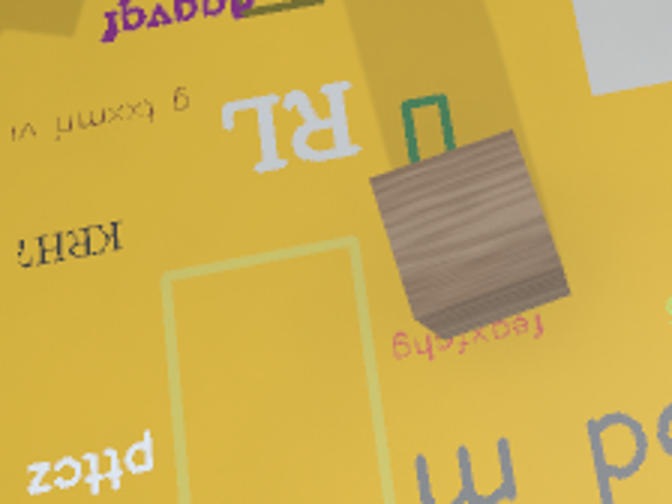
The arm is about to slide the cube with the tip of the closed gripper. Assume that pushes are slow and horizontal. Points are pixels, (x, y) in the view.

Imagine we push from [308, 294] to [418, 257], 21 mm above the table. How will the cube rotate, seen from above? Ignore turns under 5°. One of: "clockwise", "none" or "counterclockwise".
none
